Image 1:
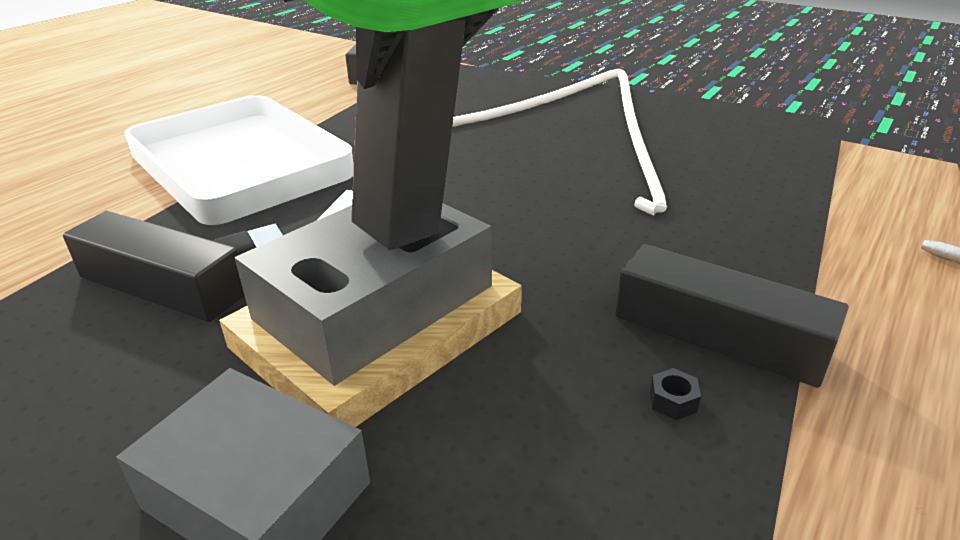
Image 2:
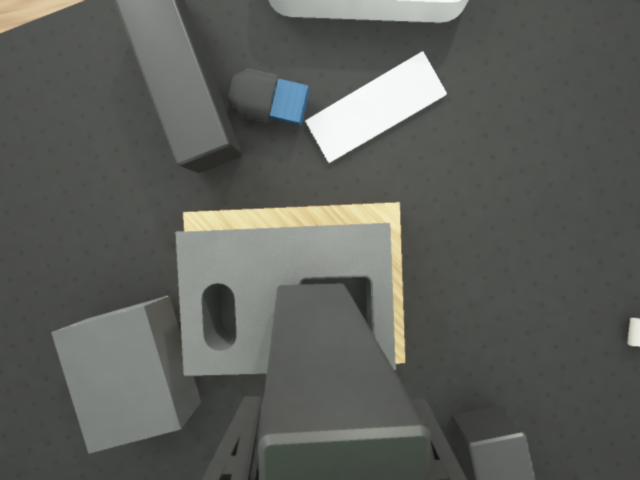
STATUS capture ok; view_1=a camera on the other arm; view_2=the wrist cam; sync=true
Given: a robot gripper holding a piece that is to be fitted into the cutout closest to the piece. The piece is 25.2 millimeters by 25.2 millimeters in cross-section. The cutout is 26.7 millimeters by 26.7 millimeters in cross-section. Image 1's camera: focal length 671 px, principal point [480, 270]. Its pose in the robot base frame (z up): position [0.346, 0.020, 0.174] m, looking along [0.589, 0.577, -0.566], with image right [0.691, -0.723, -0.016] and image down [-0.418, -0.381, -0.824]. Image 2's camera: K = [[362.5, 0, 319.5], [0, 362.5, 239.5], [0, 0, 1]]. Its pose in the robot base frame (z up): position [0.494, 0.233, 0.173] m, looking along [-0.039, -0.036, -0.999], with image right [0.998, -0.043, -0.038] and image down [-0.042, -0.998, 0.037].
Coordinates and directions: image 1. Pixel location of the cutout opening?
[413, 227]

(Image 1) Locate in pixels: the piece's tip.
[395, 228]

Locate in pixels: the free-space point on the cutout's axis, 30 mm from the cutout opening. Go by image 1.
[407, 158]

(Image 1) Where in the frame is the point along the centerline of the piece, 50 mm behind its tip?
[405, 105]

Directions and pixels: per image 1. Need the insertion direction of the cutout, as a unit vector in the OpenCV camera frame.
[0.02, 0.82, 0.57]

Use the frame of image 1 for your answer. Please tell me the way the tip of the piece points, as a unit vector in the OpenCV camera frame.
[-0.14, 0.82, 0.55]

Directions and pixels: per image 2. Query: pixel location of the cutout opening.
[336, 313]

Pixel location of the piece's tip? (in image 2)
[311, 316]

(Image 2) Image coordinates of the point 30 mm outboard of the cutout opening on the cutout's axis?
[337, 337]

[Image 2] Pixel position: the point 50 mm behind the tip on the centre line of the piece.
[324, 390]

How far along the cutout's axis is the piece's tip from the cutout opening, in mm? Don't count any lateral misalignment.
3.6 mm

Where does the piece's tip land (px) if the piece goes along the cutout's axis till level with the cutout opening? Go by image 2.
[312, 314]

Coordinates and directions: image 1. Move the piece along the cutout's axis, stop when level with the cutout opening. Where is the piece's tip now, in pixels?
[396, 236]

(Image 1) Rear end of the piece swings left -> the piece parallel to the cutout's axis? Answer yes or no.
yes

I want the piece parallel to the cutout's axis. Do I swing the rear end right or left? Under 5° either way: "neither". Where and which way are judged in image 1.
left

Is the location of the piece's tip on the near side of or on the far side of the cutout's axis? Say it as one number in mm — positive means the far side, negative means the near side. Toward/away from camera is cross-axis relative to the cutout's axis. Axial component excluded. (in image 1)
-5.9

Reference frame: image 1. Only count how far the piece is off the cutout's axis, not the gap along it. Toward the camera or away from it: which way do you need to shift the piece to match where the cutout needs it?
Away

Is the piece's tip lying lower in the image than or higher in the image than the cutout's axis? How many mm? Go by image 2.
lower, 0.5 mm

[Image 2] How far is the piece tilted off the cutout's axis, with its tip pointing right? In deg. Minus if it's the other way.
-7

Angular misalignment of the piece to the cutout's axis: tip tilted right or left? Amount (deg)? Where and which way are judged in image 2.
left, 7°
